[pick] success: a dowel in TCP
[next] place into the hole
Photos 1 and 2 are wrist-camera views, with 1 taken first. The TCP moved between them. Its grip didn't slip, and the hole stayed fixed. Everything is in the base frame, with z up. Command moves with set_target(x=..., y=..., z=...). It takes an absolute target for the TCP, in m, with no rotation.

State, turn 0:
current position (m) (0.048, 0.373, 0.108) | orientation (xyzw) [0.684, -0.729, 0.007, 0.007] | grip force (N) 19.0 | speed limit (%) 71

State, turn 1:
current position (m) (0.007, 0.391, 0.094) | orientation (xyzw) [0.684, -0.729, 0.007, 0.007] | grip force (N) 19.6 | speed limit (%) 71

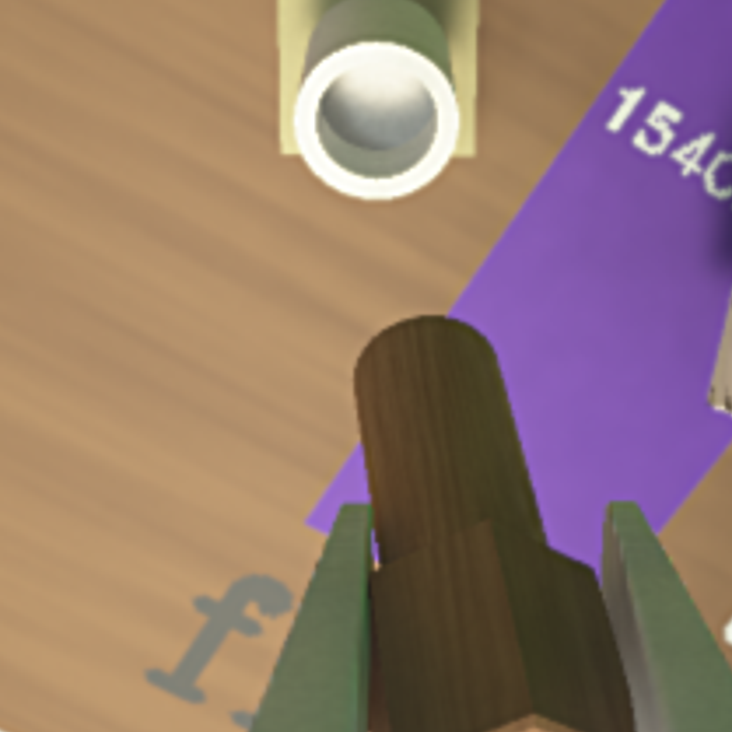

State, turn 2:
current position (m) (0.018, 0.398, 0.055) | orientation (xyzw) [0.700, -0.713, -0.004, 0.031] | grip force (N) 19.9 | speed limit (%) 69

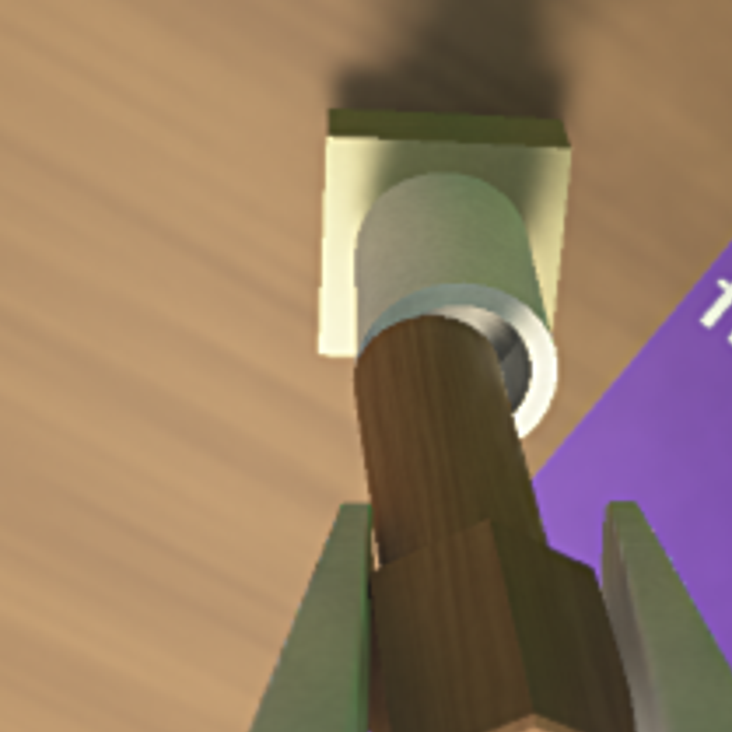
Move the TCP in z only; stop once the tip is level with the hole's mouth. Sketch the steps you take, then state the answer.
Now at (0.018, 0.398, 0.055)
Move by (0.000, 0.000, -0.001)
x: 0.018 + 0.000 = 0.018
y: 0.398 + 0.000 = 0.398
z: 0.055 - 0.001 = 0.054
=> set_target(x=0.018, y=0.398, z=0.054)
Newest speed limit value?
69%
